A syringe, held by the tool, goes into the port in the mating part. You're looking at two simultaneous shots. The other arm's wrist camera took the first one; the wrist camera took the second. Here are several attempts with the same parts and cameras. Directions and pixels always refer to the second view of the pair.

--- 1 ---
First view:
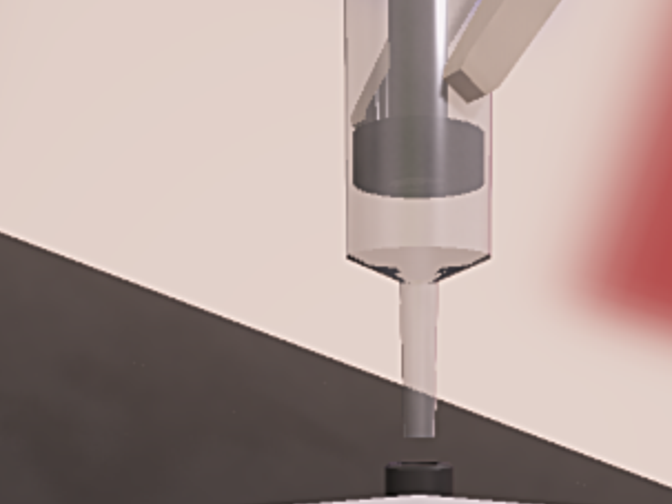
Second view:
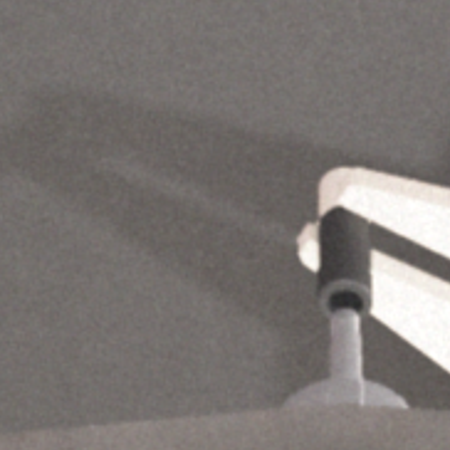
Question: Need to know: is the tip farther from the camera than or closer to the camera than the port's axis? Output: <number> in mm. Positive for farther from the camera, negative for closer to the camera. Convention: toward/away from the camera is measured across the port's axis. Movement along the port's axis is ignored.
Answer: 0

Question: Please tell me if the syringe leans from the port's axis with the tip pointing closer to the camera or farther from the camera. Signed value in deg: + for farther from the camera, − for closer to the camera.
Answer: 0

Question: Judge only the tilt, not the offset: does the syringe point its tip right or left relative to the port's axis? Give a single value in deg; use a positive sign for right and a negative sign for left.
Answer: 0

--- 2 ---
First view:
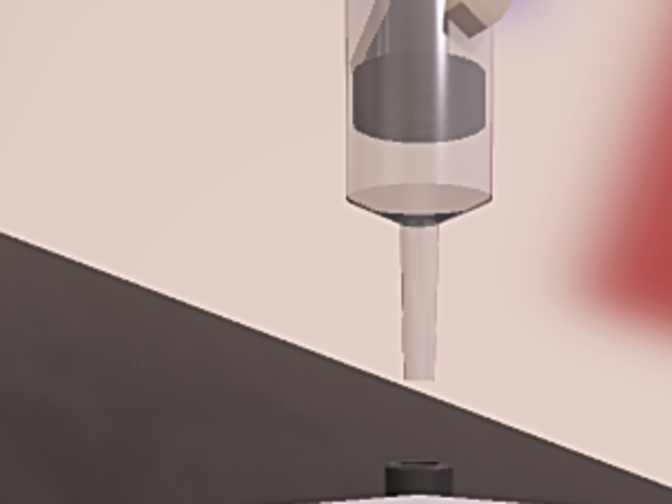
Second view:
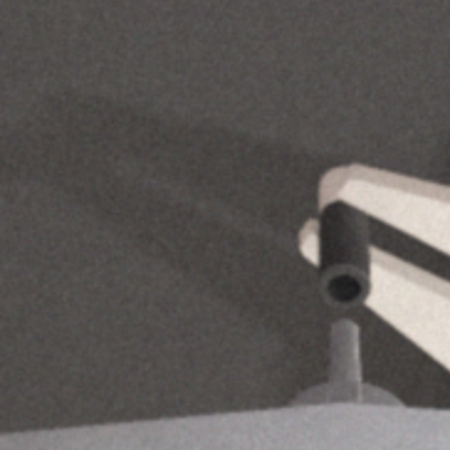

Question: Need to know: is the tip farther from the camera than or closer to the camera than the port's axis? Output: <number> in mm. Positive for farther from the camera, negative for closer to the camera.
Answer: 0

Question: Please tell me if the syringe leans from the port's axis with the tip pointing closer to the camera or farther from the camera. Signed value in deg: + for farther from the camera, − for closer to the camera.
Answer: 0

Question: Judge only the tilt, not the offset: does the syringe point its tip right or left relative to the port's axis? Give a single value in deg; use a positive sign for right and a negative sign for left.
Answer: 0

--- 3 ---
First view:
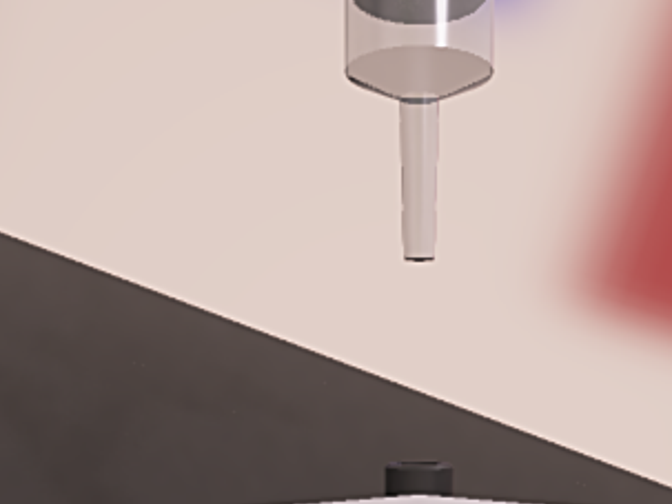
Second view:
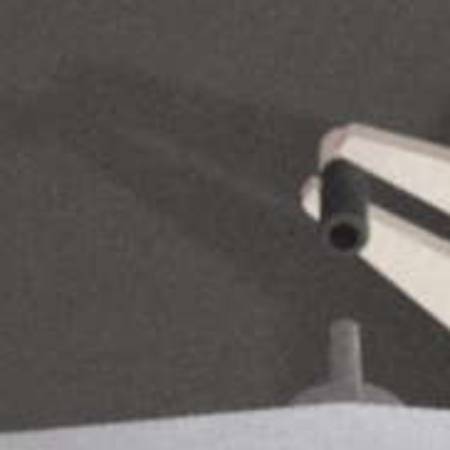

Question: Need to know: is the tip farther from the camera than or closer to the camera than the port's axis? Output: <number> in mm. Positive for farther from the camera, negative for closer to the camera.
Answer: 0

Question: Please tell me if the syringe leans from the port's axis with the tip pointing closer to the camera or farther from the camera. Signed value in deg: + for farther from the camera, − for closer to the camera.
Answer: 0

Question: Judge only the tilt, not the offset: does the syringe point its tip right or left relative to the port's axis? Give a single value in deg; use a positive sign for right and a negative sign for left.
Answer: 0

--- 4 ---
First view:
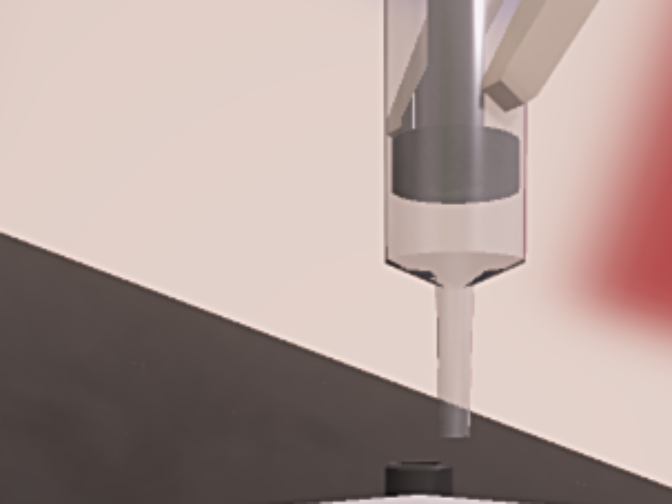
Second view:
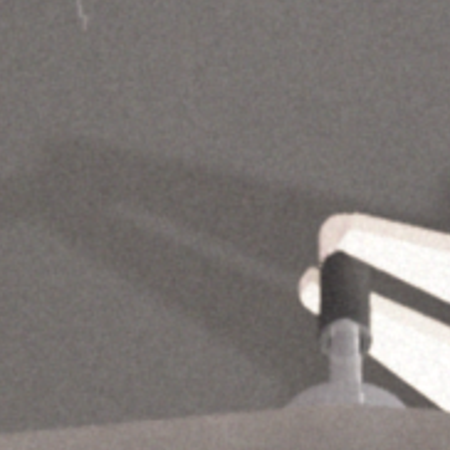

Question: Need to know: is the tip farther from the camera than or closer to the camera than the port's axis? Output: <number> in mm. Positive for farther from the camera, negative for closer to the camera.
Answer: -6

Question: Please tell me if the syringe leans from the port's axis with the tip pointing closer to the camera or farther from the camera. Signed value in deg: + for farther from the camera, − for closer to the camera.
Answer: 0

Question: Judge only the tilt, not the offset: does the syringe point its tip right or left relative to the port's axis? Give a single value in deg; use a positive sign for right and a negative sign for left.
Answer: 0

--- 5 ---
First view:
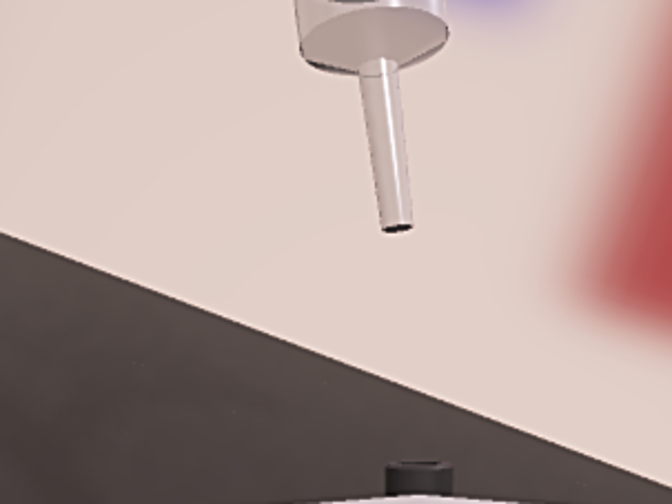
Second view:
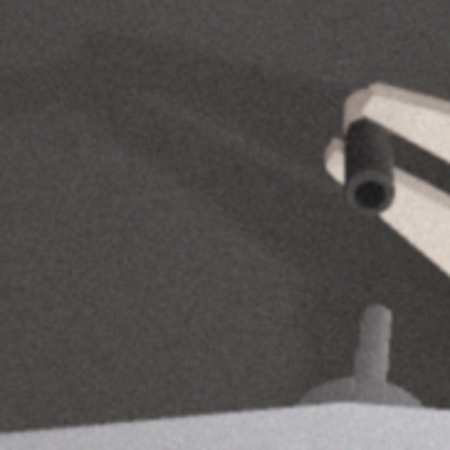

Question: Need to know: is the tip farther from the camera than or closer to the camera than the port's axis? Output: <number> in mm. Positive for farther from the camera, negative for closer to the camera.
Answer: 4

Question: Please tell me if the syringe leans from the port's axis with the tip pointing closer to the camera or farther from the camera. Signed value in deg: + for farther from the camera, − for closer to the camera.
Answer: -4

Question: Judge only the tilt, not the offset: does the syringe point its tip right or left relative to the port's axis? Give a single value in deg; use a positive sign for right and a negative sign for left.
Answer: 7

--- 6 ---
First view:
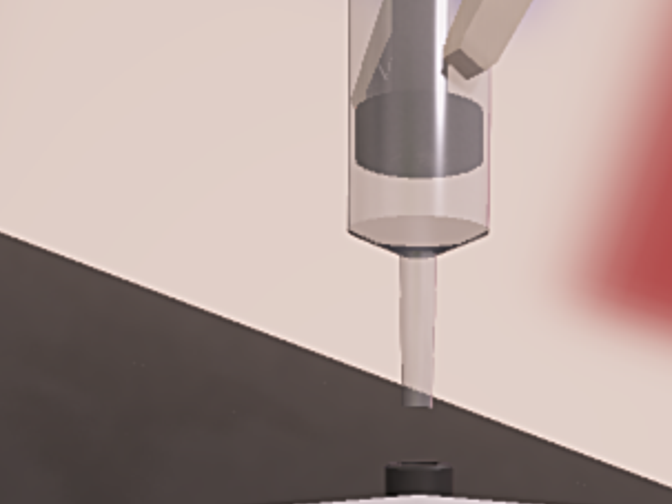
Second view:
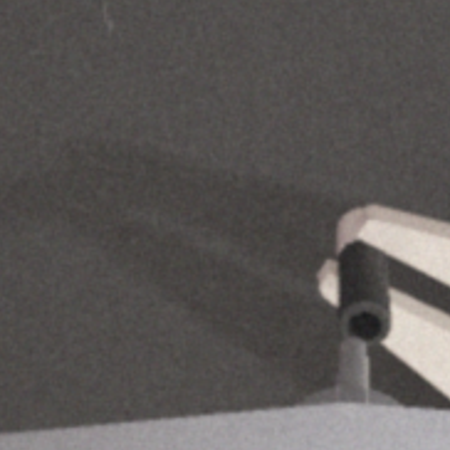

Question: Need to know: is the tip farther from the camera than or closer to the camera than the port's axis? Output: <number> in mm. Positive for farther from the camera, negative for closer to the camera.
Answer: -1

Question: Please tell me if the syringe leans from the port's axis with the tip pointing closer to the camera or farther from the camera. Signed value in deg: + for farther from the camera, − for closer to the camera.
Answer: 2

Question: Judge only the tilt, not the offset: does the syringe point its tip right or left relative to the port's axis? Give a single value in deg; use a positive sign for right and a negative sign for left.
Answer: 2
